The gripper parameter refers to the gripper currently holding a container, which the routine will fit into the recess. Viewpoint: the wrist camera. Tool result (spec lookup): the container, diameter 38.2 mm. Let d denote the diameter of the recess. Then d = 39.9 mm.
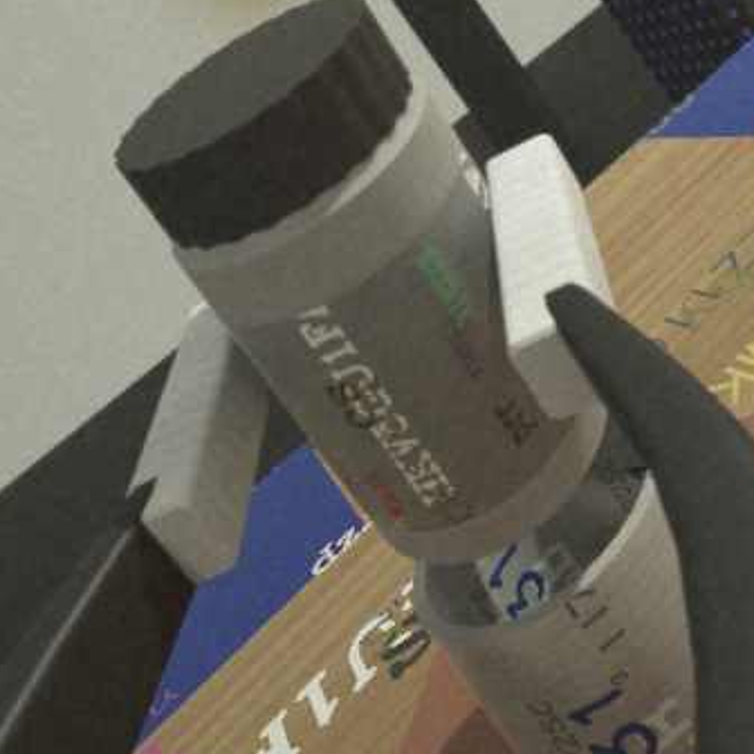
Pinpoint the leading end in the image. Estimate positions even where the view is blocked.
(492, 446)
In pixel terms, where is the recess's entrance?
(535, 504)
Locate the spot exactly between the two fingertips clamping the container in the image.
(381, 251)
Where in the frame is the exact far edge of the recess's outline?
(497, 452)
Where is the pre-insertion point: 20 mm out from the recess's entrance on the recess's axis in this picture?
(458, 396)
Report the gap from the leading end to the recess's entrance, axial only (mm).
13 mm
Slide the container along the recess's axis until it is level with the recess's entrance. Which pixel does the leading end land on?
(542, 516)
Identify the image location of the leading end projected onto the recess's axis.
(485, 435)
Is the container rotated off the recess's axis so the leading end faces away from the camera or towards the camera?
Away
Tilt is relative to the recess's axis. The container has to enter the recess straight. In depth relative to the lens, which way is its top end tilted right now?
Toward the lens
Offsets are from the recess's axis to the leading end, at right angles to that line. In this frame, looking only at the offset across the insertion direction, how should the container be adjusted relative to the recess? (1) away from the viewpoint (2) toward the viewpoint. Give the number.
1
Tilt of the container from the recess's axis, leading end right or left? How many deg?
Left, 1°
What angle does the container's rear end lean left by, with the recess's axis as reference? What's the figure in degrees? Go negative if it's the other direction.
-1
